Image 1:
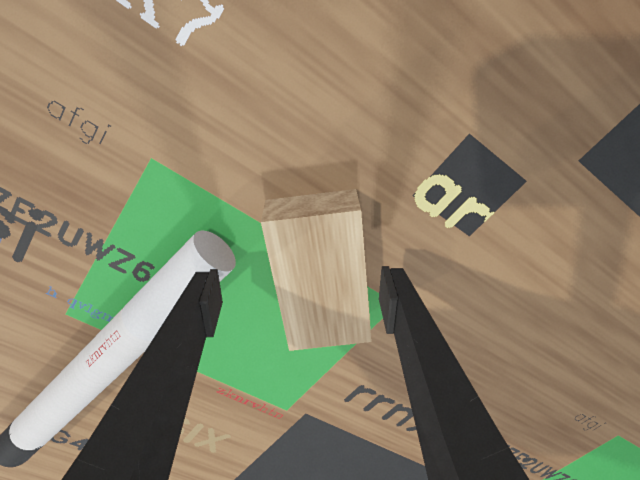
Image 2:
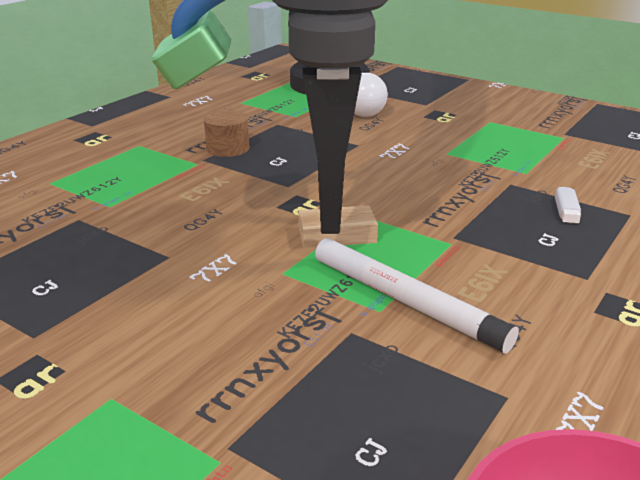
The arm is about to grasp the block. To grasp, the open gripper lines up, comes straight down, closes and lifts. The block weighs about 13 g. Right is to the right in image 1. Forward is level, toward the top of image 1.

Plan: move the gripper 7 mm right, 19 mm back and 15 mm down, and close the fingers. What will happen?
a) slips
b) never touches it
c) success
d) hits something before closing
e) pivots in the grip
c
